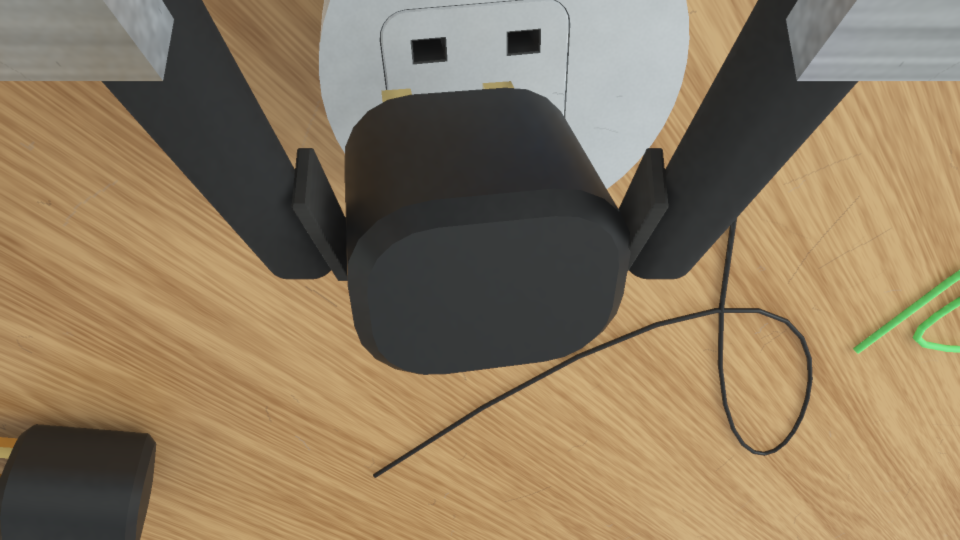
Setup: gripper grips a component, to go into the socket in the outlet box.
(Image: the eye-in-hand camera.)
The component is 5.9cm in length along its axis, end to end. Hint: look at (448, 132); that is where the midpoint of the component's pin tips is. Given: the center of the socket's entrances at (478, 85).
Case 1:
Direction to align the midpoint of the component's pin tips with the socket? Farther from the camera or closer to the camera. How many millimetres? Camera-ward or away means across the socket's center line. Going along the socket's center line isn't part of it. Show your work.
Tip at (448, 132), socket at (478, 85)
Gap along the axis ≈ 13.6 mm
Pushed straight in, it lands at (442, 105)
Its miss has a component of 9.7 px farther from the camera
Scale that way ≈ 3.84 px/mm
Offset = 9.7 / 3.84 = 2.5 mm
So: 2.5 mm closer
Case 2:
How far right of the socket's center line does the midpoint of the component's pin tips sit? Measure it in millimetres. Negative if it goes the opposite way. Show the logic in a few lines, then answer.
Tip at (448, 132), socket at (478, 85)
Gap along the axis ≈ 13.6 mm
Pushed straight in, it lands at (442, 105)
Its miss has a component of 40.2 px left
Scale that way ≈ 4.15 px/mm
Offset = 40.2 / 4.15 = 9.7 mm
So: -9.7
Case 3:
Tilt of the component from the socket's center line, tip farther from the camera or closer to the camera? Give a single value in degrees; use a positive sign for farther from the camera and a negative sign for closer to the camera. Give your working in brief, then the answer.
If it were straight, the component would be seen about 29° from end-on
It's seen about 28° from end-on
Its rear end leans 29 - 28 = 1° closer to the camera, so its tip points farther from the camera
So: 1
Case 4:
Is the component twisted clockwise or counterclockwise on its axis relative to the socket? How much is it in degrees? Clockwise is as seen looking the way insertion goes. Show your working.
Across its tip, its midline runs from (385, 137) to (509, 127)
Matched to the socket, that would run from (386, 139) to (509, 126)
So it's rolled about 2° clockwise
So: 2° clockwise
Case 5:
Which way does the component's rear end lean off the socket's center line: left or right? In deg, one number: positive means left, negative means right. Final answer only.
-1
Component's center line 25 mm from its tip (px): (464, 190)
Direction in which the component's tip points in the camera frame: [-0.17, -0.62, 0.77]
